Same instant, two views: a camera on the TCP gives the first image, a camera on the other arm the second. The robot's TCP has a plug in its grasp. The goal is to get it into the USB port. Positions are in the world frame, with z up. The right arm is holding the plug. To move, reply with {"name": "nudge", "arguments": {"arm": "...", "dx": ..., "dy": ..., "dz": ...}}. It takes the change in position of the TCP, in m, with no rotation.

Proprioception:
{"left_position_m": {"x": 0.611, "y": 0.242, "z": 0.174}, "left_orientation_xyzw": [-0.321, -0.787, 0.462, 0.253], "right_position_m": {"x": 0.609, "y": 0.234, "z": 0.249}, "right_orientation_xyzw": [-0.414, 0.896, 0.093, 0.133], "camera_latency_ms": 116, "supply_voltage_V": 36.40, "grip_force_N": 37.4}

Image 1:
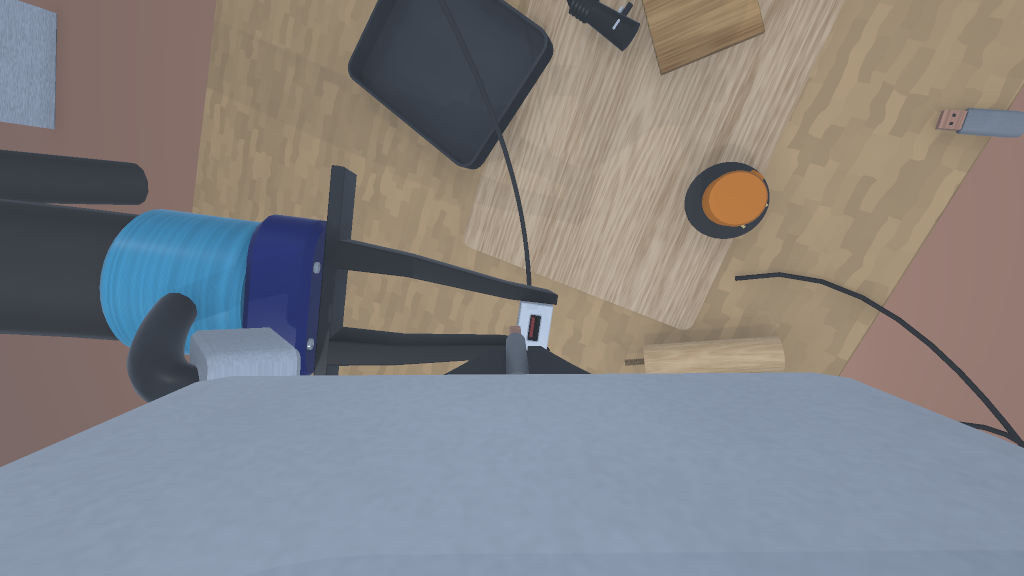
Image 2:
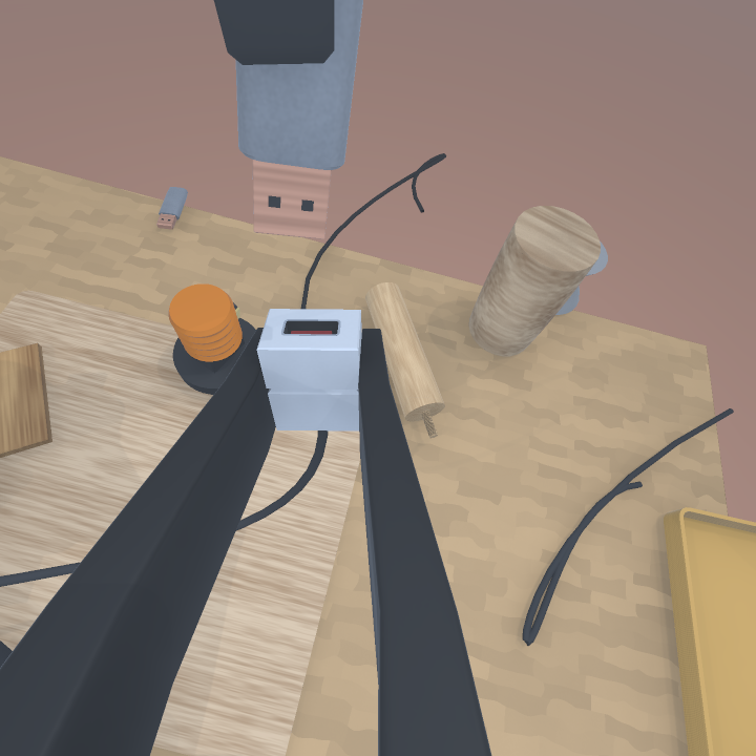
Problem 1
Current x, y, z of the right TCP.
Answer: {"x": 0.609, "y": 0.234, "z": 0.249}
